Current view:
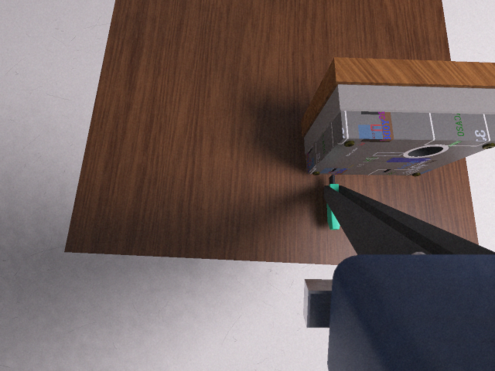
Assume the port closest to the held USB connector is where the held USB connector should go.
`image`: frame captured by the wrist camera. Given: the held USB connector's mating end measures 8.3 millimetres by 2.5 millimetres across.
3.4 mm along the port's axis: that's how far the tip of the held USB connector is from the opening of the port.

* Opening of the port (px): [333, 170]
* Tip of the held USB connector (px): [331, 176]
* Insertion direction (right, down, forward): [0.00, -0.97, 0.23]
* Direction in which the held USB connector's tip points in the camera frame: [0.03, -0.97, 0.24]
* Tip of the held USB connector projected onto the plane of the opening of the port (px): [331, 171]
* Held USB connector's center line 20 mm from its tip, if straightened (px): [333, 203]
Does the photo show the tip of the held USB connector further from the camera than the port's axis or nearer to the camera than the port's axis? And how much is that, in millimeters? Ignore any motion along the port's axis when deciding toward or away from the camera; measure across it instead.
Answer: Unclear from this view: probably between 2.0 mm further and 13.0 mm further. I'd look again from closer, or from another side.
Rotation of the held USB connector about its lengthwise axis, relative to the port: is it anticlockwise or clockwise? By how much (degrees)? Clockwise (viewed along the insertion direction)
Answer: Can't tell exactly from this view: somewhere between 17° clockwise and 23° anticlockwise. A closer look or another angle would help.
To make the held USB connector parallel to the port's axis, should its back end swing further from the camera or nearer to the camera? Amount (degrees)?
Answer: 2° further
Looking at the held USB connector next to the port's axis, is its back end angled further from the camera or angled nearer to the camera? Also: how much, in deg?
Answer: 2° nearer
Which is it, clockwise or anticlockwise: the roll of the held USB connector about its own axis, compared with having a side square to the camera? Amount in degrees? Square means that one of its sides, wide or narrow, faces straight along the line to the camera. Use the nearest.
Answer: Hard to tell from this view: somewhere between 31° clockwise and 9° anticlockwise. A closer look or another angle would help.
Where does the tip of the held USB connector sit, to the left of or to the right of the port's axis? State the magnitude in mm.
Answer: 1.3 mm left
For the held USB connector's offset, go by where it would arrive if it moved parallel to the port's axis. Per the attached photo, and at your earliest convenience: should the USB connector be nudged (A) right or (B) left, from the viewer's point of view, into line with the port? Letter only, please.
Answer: A
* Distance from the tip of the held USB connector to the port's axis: 4.3 mm
